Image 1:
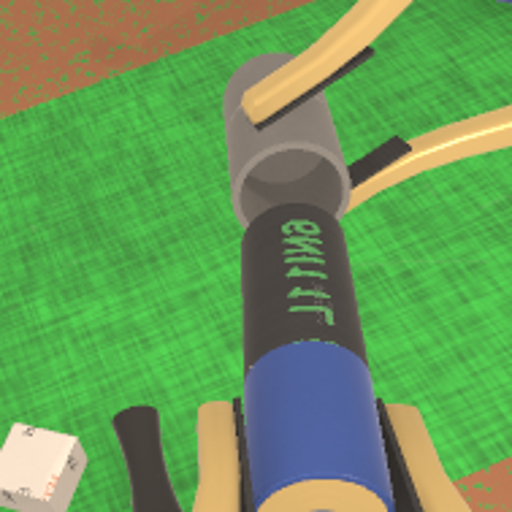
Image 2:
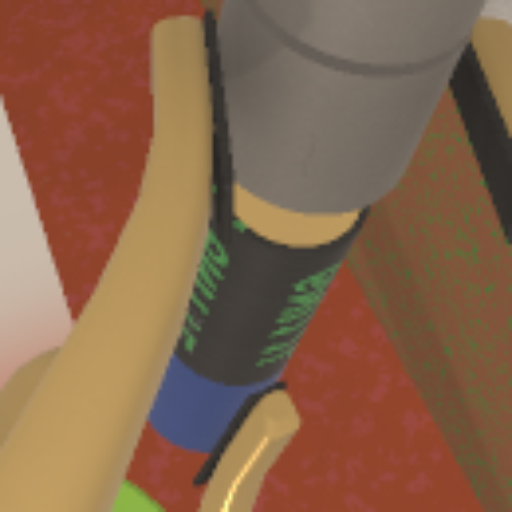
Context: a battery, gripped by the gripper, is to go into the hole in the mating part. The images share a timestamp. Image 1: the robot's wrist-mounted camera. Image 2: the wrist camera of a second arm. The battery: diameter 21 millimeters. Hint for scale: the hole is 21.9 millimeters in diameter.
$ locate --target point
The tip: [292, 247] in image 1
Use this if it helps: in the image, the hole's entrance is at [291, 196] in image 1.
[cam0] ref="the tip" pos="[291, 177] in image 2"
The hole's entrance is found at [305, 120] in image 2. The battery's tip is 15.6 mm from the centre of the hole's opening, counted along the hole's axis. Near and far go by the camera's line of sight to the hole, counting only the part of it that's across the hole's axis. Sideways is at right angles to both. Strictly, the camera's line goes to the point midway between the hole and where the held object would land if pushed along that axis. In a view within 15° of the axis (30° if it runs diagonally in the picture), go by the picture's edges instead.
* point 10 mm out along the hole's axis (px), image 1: [296, 221]
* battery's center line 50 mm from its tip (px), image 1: [310, 423]
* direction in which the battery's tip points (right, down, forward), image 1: [0.05, -0.65, 0.75]
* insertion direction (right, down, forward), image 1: [0.00, -0.65, 0.76]
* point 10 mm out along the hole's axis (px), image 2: [288, 167]
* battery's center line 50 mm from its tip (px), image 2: [220, 339]
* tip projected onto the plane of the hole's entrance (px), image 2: [317, 106]
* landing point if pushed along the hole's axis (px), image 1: [285, 206]
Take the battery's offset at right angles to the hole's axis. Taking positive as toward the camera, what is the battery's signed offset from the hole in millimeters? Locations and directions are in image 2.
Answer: -2.6 mm
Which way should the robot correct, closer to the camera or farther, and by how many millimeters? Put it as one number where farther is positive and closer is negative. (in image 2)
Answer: -2.6 mm
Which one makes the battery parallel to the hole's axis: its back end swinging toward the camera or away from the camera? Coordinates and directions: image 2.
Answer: toward
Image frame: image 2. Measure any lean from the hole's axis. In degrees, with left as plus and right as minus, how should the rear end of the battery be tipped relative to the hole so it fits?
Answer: -2°
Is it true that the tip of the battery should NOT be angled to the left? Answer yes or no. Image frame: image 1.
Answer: no
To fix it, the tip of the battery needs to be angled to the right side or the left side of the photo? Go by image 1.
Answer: It needs to be angled to the left side.
